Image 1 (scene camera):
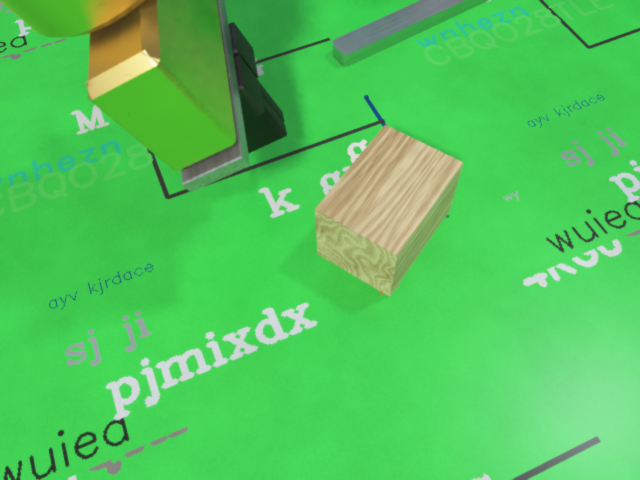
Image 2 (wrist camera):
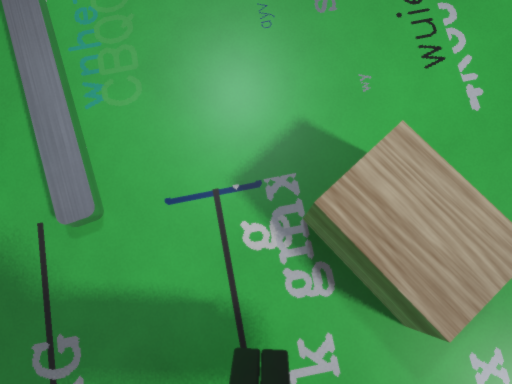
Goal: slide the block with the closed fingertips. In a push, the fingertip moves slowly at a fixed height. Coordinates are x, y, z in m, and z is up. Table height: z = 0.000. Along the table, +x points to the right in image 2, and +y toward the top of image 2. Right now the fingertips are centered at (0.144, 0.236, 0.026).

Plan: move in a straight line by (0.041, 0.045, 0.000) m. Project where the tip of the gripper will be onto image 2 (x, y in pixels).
(389, 225)

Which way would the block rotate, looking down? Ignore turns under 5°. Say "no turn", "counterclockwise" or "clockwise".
clockwise
